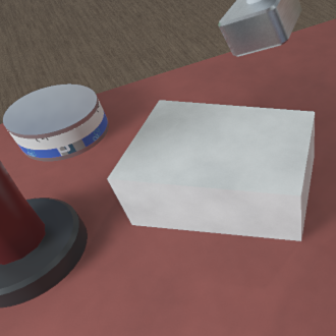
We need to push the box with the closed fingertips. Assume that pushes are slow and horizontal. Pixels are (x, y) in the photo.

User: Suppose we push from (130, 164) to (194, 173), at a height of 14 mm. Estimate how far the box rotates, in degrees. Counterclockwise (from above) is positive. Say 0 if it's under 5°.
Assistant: 0
